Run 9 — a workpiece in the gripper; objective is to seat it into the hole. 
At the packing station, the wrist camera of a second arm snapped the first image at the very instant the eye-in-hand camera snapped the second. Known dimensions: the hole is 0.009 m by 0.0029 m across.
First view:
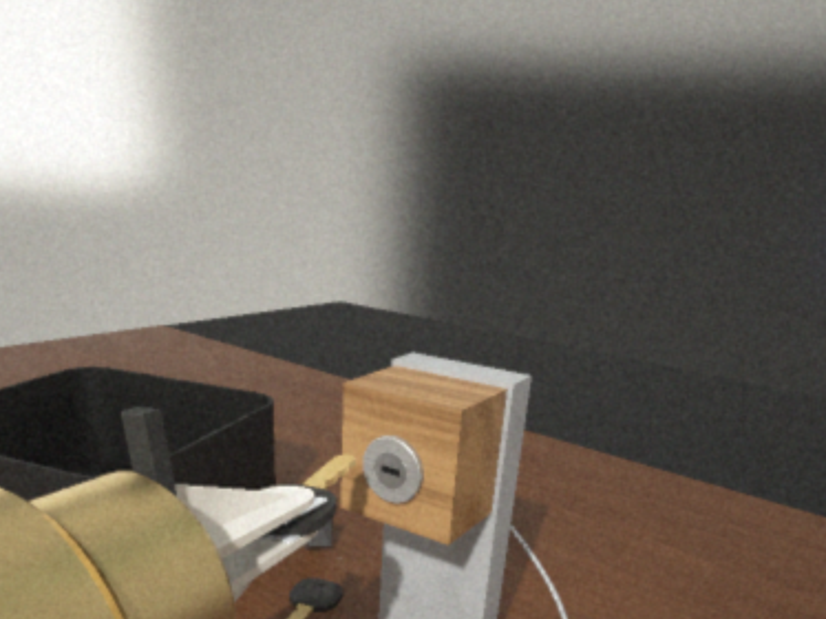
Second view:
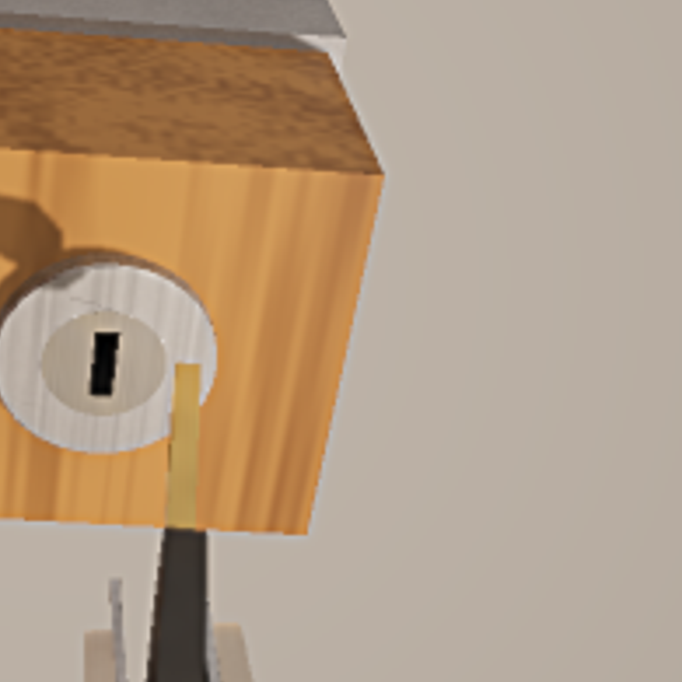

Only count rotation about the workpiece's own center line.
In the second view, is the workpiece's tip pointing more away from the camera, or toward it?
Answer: Away
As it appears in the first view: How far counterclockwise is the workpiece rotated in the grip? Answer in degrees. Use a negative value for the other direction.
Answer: -5.5
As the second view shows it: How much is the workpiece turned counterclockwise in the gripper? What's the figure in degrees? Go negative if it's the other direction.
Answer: -5.5
